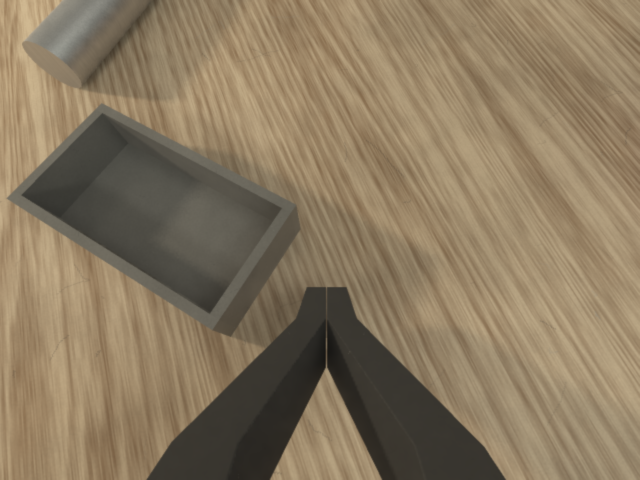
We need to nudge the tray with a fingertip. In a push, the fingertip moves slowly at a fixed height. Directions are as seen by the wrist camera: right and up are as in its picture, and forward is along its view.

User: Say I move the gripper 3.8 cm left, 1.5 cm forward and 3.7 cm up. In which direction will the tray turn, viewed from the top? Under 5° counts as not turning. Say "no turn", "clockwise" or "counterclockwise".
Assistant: counterclockwise

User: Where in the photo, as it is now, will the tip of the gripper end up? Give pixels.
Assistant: (234, 213)
